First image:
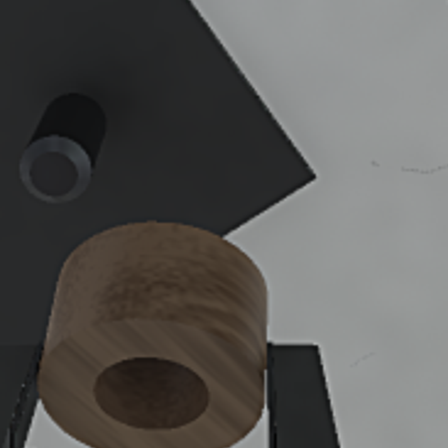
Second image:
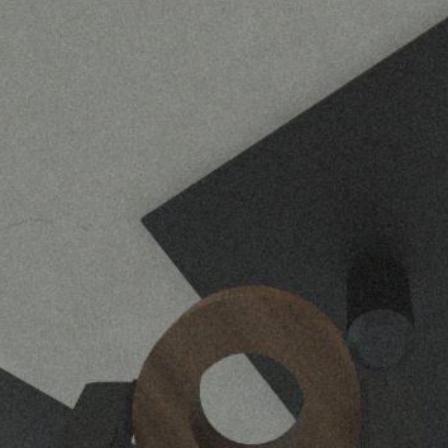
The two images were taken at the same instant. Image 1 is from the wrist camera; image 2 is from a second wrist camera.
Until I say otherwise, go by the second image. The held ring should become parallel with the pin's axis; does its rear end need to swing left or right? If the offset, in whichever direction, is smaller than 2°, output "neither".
neither

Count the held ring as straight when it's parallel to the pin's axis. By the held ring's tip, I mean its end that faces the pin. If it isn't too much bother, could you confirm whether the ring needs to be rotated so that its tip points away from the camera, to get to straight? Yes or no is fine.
No

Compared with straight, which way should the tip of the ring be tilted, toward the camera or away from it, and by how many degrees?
Toward the camera, 21°

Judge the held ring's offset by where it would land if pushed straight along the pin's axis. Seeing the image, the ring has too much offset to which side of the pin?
The left

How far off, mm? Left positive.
20.3 mm

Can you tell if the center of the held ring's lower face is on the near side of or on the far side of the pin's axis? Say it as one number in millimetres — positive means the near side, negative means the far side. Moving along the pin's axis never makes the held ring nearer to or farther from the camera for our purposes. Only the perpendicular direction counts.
7.0

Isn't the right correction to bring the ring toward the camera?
No

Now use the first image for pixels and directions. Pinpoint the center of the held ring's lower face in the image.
(163, 295)

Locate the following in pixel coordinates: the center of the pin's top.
(53, 174)

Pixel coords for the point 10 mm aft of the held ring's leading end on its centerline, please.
(156, 350)

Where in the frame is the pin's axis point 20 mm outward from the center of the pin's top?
(32, 224)

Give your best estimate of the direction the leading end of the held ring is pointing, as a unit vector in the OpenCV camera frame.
[0.03, -0.59, 0.81]

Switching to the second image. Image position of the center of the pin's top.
(381, 346)

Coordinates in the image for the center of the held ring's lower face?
(252, 390)

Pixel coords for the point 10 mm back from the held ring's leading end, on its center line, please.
(249, 402)

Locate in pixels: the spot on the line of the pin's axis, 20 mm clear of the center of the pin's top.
(385, 408)

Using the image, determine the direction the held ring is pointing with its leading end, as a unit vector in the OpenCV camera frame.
[-0.03, 0.10, 0.99]

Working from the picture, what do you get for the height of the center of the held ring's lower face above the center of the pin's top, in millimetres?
27.6

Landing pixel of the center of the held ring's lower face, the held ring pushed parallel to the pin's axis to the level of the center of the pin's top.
(264, 305)

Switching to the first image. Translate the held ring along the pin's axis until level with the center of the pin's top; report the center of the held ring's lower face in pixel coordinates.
(174, 217)

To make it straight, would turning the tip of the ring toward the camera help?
No
